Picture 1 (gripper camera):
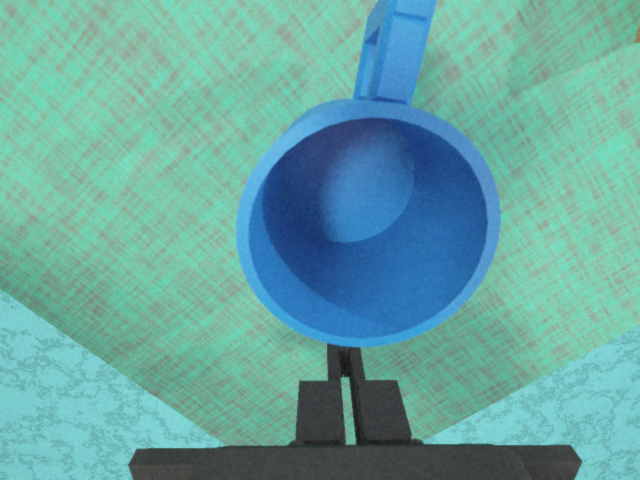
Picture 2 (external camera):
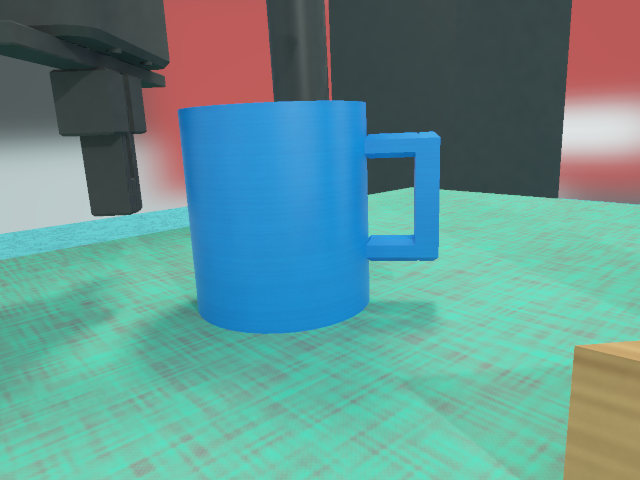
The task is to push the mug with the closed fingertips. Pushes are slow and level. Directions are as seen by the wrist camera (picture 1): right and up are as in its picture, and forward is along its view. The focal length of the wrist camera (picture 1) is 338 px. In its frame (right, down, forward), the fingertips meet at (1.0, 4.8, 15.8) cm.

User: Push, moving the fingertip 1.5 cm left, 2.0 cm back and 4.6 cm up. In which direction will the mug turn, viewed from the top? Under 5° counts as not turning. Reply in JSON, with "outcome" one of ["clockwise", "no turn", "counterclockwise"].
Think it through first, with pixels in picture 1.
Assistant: The push goes from (341, 341) to (308, 244).
In picture 1, it goes mostly up.
The center of mass is at (355, 182). Projected to the push's height, it's at (356, 186).
The push's line passes left of the center of mass.
Pushing up, left of the center of mass, turns it clockwise.
Answer: {"outcome": "clockwise"}

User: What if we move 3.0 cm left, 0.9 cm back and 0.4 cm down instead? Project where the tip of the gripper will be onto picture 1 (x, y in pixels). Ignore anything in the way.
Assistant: (274, 356)
